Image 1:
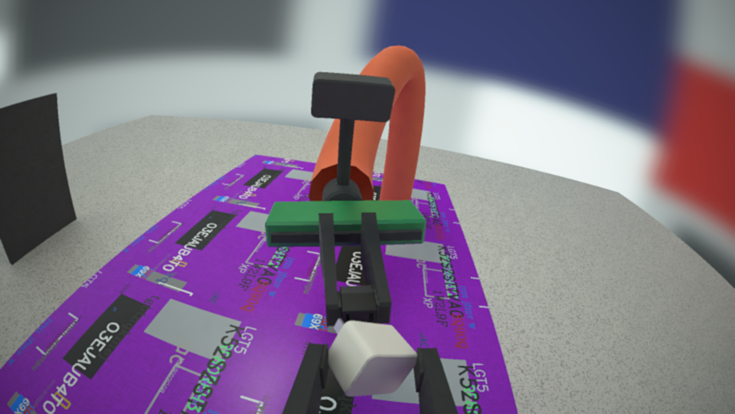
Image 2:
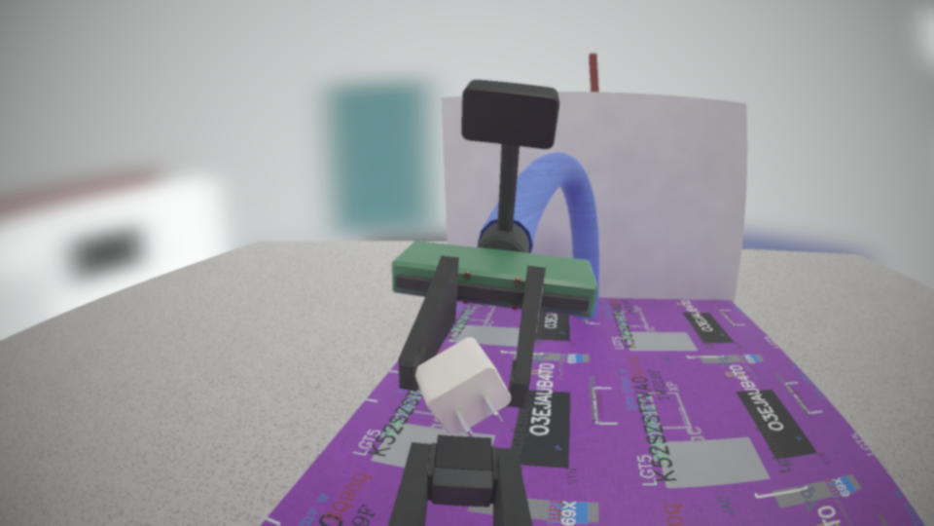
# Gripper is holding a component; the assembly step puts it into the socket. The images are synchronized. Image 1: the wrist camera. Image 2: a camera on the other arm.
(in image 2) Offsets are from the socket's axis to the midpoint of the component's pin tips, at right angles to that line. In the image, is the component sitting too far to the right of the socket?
Yes
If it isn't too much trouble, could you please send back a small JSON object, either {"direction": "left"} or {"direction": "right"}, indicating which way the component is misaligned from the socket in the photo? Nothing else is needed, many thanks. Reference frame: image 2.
{"direction": "right"}
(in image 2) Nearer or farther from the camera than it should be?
nearer
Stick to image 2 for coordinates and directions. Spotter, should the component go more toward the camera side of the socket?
No
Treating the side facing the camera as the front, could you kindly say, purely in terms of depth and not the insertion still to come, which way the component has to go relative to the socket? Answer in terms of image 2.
Toward the back
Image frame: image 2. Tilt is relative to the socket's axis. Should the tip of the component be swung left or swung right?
It should be swung left.
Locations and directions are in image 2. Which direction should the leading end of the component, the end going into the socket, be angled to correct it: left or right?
left
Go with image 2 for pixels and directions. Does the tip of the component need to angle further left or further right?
Further left
